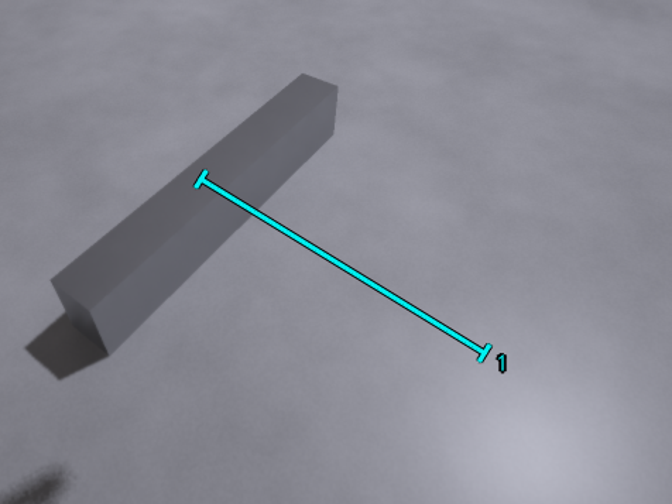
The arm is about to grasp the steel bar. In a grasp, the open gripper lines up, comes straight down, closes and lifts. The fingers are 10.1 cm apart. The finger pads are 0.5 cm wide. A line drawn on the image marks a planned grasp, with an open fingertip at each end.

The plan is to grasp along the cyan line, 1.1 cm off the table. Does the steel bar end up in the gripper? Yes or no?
Yes
